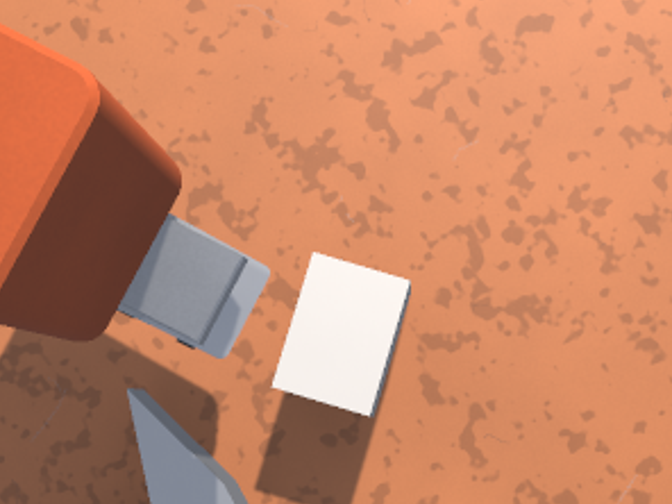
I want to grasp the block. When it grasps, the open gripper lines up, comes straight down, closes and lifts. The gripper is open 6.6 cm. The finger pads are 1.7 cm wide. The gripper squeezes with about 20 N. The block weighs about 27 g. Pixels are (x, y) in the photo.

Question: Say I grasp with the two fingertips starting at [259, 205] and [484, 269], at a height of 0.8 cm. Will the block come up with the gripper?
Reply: No
